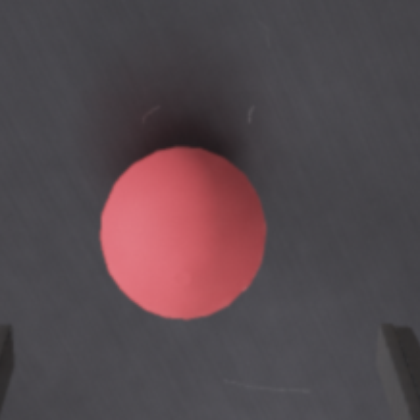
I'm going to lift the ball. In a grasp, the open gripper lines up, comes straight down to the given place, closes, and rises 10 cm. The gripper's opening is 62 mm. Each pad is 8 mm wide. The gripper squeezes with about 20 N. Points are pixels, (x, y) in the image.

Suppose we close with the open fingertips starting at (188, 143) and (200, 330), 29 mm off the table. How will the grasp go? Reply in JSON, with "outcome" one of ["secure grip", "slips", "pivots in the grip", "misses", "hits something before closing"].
{"outcome": "secure grip"}
